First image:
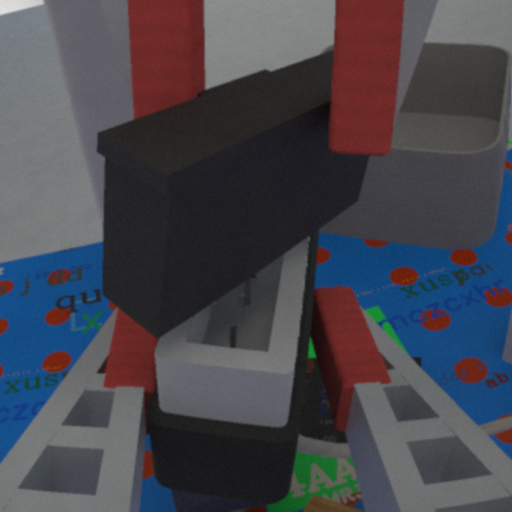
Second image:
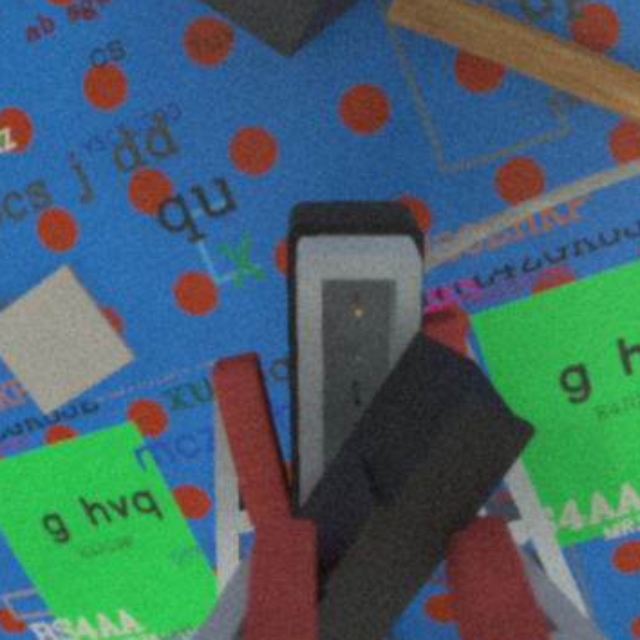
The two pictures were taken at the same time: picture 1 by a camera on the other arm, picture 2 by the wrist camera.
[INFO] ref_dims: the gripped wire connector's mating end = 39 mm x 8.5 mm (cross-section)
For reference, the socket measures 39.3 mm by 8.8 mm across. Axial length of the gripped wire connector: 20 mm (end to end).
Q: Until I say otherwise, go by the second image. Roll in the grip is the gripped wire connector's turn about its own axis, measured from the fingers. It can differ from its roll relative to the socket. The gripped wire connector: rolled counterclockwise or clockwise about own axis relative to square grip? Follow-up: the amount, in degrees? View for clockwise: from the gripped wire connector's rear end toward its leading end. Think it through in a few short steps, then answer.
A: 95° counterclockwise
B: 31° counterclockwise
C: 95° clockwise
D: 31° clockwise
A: Across its leading end, its midline runs from (281,586) to (446,344)
Square in the fingers, that would run from (357,597) to (362,326)
So it's rolled about 31° clockwise
Answer: D
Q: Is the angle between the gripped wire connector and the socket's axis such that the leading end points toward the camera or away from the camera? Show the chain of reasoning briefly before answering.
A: If it were straight, the gripped wire connector would be seen about 30° from end-on
It's seen about 32° from end-on
Its rear end leans 32 - 30 = 2° away from the camera, so its leading end points toward the camera
Answer: Toward
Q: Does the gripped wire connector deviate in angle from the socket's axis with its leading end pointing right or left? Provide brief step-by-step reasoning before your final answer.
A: Leading end at (359,473)
10 mm back along its center line: (375,517)
If it were straight, that would be at (364,516)
The difference has a component of 10.6 px right
At about 8.81 px/mm, that's 10.6 / 8.81 = 1.2 mm
Its rear end leans asin(1.2 / 10) = 7° that way, so its leading end points left
Answer: Left
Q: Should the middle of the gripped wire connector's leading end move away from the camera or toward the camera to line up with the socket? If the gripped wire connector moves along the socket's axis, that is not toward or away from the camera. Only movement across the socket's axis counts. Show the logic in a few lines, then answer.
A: The second image: leading end at (359,473), socket at (358,430)
The first image: leading end at (248,244), socket at (251,242)
Let g be the gap along the axis, d the offset away from the second image's camera, and s the offset to the right in the second image
s ≈ -0.3 mm
In the second image it looks 5.4 mm out along the axis: 0.45 g + 0.89 d = 5.4
In the first image it looks -0.3 mm out along the axis: 0.82 g - 0.58 d - 0.01 s = -0.3
Solving: g = 2.9 mm, d = 4.6 mm
Answer: Toward
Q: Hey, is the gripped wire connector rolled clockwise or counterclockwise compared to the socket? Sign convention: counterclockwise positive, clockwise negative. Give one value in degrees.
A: -31
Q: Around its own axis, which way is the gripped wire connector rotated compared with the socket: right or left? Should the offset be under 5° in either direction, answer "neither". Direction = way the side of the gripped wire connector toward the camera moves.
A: Right
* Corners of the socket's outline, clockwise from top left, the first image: (240,169), (295,173), (268,352), (185,342)
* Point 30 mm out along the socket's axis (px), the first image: (255,16)
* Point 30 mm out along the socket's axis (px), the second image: (373,572)
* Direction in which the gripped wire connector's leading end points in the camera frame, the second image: [-0.13, -0.31, 0.94]
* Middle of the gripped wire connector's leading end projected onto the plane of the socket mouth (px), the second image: (358,462)
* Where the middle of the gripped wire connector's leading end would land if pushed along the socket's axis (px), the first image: (248,263)
